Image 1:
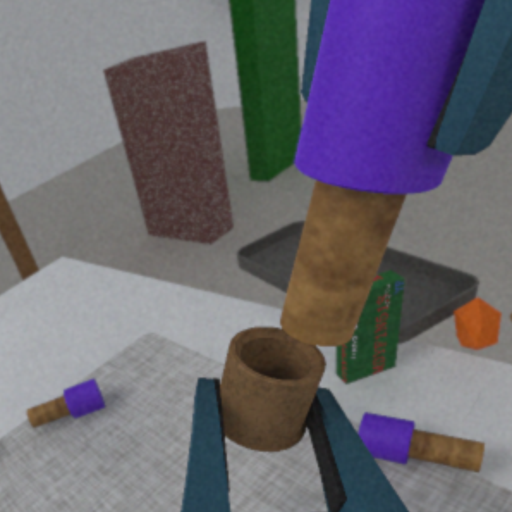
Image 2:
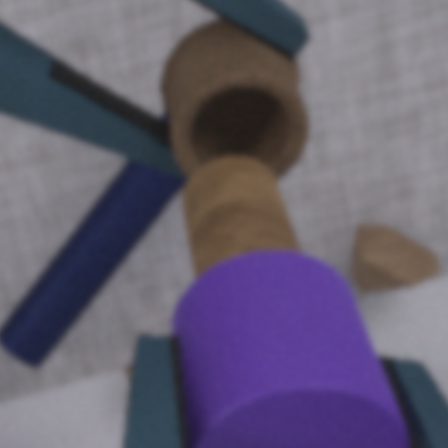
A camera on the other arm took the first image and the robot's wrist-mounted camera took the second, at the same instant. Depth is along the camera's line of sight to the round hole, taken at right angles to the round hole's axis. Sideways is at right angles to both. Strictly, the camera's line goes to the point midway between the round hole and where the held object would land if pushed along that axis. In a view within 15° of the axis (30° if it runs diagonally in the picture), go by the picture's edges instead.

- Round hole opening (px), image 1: (277, 352)
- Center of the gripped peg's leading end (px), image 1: (315, 326)
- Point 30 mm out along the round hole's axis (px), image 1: (310, 245)
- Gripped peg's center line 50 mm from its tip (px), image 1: (386, 104)
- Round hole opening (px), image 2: (240, 137)
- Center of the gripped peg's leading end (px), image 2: (230, 199)
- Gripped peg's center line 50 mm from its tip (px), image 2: (274, 374)
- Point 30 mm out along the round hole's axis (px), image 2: (260, 225)
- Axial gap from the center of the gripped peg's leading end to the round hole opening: 7.2 mm
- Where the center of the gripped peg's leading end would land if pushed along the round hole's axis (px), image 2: (226, 179)
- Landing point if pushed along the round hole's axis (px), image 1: (307, 348)

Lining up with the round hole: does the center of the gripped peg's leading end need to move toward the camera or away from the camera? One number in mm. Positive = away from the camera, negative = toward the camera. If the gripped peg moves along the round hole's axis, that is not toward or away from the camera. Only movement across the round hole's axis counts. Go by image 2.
-8.5

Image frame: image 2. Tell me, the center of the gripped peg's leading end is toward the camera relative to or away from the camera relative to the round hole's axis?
Away

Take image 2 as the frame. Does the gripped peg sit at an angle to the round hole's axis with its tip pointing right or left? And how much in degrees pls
Left, 2 degrees

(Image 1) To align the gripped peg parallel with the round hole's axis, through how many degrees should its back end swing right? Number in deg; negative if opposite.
+2
